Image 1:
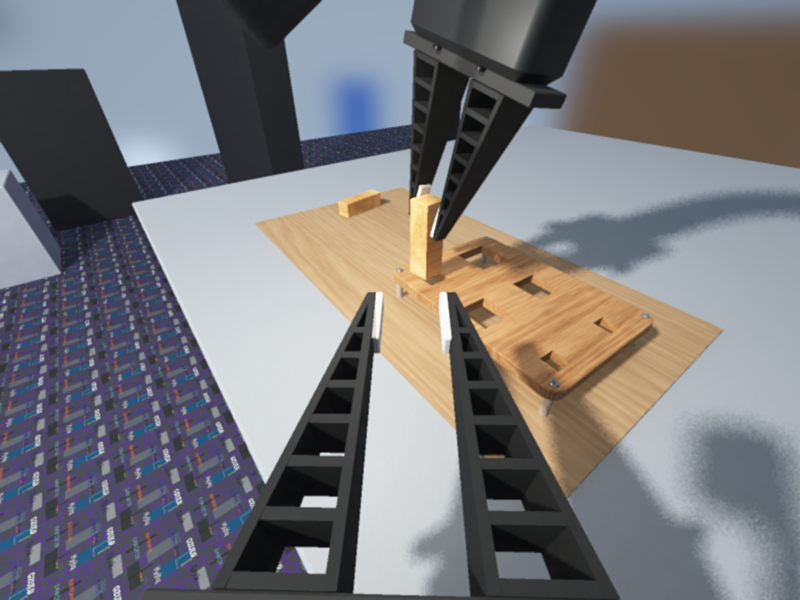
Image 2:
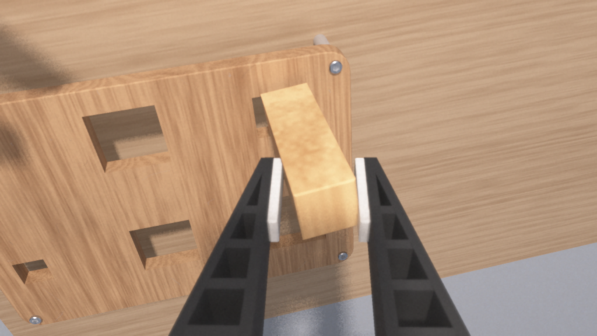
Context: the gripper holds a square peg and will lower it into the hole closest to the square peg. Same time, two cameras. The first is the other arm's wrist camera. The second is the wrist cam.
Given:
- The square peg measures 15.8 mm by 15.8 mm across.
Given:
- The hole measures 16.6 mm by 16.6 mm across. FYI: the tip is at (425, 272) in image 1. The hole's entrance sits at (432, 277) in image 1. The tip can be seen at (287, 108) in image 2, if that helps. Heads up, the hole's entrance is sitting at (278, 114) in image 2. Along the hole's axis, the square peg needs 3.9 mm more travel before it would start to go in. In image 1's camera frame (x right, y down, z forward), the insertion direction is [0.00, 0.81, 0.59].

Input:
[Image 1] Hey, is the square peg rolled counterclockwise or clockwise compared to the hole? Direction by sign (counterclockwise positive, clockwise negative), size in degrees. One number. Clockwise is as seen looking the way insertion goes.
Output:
+5

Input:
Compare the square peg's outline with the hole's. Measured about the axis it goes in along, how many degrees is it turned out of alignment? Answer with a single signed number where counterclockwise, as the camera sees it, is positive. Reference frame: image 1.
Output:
+5 degrees

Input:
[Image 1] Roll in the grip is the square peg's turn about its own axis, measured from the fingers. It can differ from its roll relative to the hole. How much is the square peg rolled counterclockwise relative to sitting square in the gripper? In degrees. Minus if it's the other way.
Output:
+8

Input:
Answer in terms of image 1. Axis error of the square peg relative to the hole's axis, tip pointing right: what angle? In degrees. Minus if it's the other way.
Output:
+1

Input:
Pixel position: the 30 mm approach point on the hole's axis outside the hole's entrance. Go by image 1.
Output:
(435, 239)

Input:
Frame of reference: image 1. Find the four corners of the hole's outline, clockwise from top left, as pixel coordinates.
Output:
(417, 275), (434, 268), (448, 278), (431, 285)

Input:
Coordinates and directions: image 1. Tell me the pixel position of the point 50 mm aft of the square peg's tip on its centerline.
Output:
(427, 206)

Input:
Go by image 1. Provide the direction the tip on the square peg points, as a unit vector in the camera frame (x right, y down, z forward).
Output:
[0.02, 0.81, 0.58]

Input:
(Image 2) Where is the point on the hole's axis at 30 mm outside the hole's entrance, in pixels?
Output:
(293, 164)

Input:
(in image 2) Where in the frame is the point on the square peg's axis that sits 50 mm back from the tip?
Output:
(324, 199)

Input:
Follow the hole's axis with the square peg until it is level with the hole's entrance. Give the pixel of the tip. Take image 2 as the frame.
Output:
(285, 102)

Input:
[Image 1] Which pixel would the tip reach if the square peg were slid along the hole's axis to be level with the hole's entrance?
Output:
(425, 277)

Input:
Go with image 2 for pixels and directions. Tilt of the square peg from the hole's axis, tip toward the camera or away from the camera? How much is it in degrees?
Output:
0 deg
